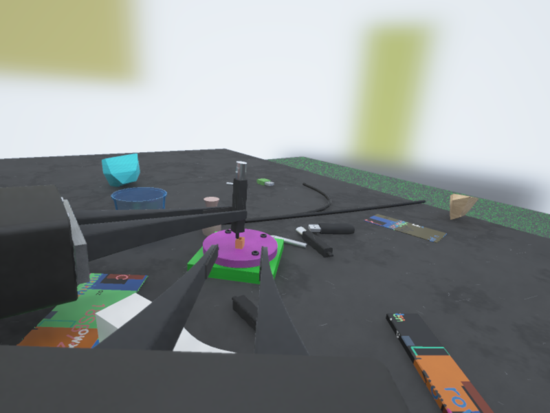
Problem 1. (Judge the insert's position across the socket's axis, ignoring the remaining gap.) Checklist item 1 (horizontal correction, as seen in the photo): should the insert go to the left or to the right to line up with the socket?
Right
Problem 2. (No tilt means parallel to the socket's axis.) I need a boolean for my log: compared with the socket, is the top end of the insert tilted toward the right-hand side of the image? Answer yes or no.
yes
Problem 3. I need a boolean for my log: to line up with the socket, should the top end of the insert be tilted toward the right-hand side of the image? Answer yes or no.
no
